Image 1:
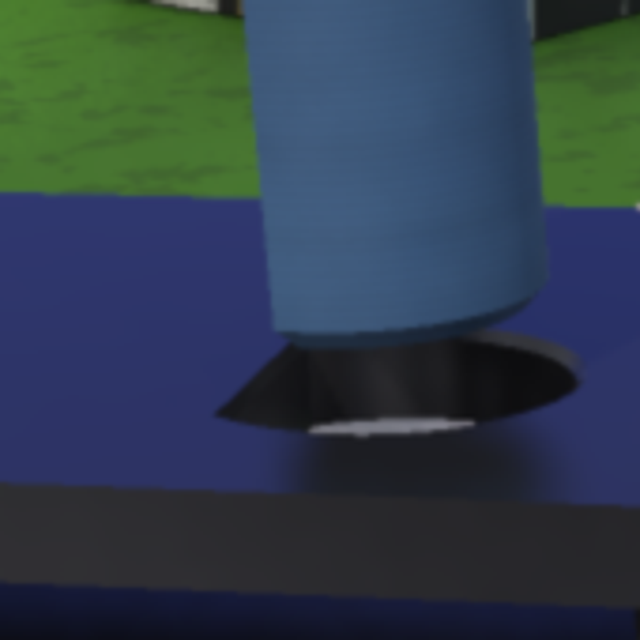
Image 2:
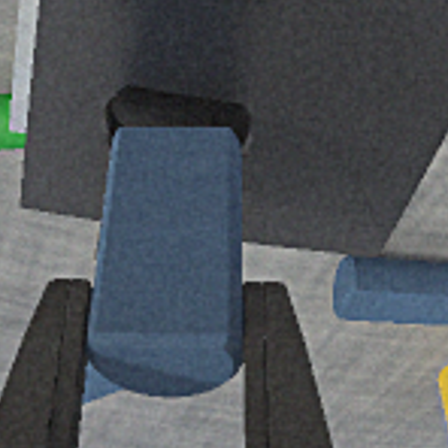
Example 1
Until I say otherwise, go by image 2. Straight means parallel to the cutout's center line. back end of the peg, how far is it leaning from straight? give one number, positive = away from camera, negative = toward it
-2°
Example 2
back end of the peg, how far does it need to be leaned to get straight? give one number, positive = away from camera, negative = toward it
+2°
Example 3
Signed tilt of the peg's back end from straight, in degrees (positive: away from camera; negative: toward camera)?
-2°
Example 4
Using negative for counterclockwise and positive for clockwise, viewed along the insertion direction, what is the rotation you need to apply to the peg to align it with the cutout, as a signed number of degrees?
+13°
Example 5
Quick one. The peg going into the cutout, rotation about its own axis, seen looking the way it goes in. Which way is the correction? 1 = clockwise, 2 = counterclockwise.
1
